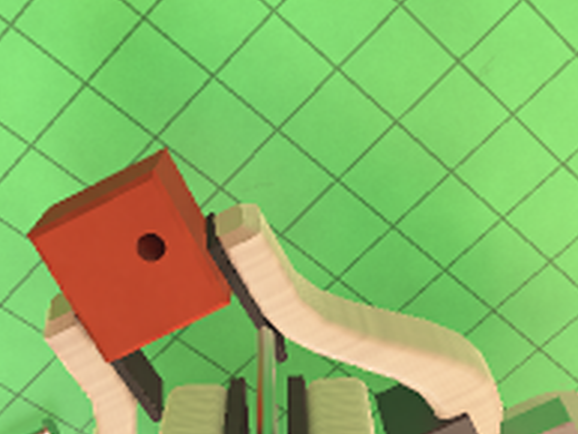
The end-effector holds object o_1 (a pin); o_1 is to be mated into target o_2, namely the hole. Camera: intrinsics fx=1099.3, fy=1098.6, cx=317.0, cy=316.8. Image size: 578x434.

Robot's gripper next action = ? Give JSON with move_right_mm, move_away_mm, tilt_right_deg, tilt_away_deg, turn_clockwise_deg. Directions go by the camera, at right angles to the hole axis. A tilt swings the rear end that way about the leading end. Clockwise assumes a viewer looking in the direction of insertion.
{"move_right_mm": -20.9, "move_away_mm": -5.3, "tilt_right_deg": -1, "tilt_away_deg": 0, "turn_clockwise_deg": 0}

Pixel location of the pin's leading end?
[264, 326]

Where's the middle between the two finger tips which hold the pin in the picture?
[269, 422]

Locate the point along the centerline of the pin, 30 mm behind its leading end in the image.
[266, 403]

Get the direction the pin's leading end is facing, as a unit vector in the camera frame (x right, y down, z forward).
[-0.05, -0.34, 0.94]

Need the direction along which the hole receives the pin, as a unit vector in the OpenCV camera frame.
[-0.03, -0.34, 0.94]

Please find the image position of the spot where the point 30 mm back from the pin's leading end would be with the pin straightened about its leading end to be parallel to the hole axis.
[260, 403]

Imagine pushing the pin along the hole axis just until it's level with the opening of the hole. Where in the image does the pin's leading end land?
[265, 302]
